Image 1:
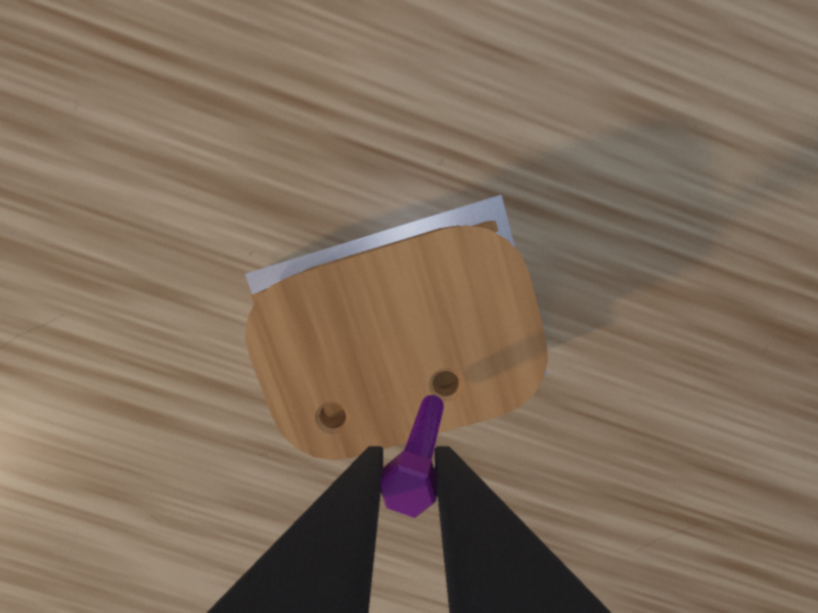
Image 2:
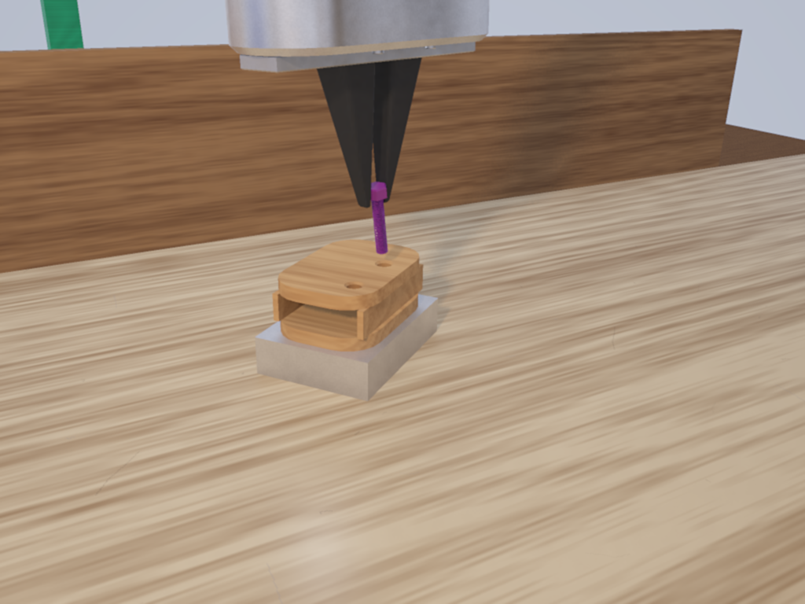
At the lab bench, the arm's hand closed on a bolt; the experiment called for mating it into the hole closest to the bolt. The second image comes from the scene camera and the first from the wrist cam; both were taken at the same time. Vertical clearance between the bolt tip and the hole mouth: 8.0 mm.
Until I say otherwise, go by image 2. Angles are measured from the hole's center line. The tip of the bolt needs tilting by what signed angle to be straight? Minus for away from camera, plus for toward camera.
+10°
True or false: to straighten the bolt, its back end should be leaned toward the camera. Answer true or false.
false
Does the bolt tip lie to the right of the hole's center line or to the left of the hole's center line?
Left
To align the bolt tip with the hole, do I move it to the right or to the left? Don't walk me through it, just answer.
Right
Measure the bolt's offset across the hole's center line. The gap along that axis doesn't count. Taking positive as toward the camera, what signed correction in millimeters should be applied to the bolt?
-5 mm
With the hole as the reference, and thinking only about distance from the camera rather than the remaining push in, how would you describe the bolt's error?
Closer to the camera than the target
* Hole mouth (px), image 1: (446, 385)
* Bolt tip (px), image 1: (432, 405)
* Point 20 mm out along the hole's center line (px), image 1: (453, 416)
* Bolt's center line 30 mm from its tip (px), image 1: (411, 475)
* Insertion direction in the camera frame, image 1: [0.00, -0.18, 0.98]
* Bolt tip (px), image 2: (382, 251)
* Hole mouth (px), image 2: (384, 263)
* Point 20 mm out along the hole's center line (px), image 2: (384, 225)
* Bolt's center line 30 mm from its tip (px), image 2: (376, 196)
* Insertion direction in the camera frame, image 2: [-0.02, 0.92, 0.39]
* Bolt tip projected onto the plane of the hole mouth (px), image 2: (382, 266)
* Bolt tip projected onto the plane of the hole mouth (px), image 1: (431, 393)
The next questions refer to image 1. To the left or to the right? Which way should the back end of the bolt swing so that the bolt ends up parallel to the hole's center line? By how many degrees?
Right, 11°
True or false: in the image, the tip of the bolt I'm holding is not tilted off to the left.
True
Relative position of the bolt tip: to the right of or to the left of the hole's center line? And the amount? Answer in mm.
Left, 4 mm
